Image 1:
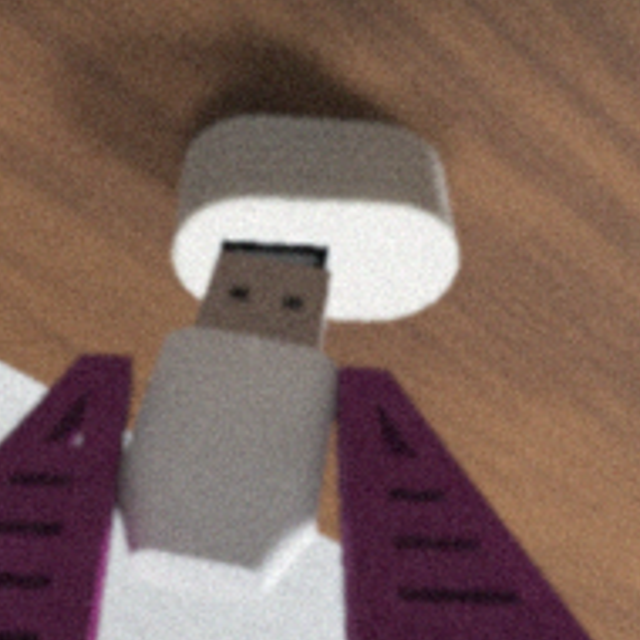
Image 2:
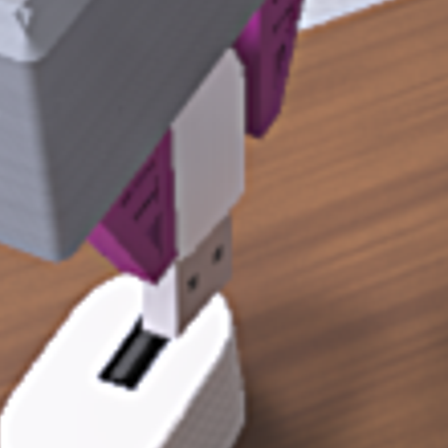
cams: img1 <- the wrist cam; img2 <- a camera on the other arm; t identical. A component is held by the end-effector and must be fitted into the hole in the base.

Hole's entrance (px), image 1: [274, 257]
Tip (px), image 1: [274, 274]
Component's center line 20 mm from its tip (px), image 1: [234, 430]
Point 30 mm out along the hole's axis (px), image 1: [272, 484]
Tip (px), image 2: [187, 303]
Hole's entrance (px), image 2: [142, 345]
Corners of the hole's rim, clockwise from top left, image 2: [151, 299], [190, 312], [134, 393], [94, 379]
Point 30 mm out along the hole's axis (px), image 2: [108, 159]
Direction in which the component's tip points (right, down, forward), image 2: [-0.03, 0.84, 0.55]
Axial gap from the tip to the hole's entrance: 1.0 cm
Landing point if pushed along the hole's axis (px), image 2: [197, 361]
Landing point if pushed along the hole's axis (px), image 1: [274, 212]

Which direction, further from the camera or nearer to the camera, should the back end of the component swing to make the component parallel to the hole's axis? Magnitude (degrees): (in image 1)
1° further

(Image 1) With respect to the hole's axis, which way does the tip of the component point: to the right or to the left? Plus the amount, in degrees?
10° right

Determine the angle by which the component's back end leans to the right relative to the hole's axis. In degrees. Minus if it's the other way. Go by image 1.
-10

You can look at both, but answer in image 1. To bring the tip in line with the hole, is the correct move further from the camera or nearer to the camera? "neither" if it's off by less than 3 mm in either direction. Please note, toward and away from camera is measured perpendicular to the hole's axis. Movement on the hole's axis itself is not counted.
Further

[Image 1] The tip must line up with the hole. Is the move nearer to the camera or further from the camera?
Further

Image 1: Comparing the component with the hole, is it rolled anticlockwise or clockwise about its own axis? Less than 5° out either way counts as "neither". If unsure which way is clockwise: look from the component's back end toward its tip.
neither
